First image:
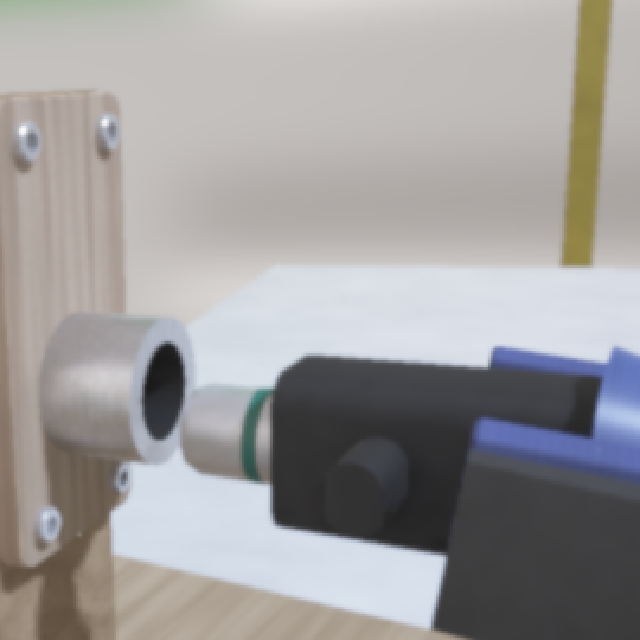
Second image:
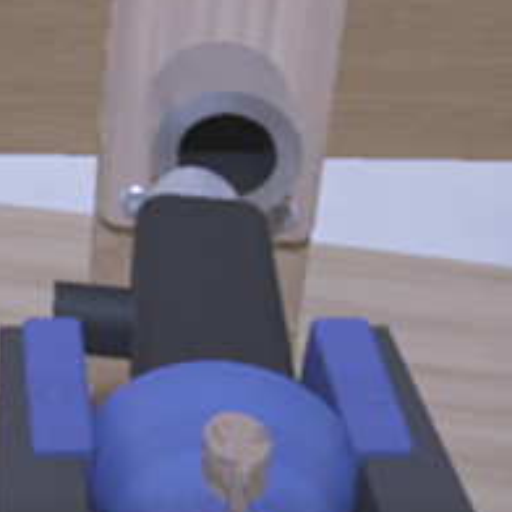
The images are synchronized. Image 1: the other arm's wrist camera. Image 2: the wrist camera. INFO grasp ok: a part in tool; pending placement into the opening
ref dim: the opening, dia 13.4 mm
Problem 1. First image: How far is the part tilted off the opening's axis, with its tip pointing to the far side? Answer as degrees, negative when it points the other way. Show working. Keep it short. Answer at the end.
If it were straight, the part would be seen about 67° from end-on
It's seen about 67° from end-on
Its back end leans 67 - 67 = 0°
Answer: 0
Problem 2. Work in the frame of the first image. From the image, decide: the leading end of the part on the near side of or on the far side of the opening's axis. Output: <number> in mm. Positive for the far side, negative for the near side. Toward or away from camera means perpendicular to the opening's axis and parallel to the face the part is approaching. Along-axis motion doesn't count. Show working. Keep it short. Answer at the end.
The first image: tip at (196, 427), opening at (164, 391)
The second image: tip at (191, 200), opening at (226, 155)
Let g be the gap along the axis, d the offset away from the first image's camera, and s the offset downward in the first image
s ≈ 4.2 mm
In the first image it looks 4.5 mm out along the axis: 0.91 g + 0.42 d - 0.01 s = 4.5
In the second image it looks -5.2 mm across the axis (right is positive): 0.87 d - 0.5 s = -5.2
Solving: g = 6.6 mm, d = -3.6 mm
Answer: -3.6
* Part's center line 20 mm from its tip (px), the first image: (358, 447)
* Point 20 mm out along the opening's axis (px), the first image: (314, 407)
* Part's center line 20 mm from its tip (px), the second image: (201, 304)
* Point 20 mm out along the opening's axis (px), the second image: (240, 251)
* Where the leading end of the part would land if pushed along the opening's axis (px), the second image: (189, 170)
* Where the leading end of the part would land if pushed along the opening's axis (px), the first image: (148, 421)
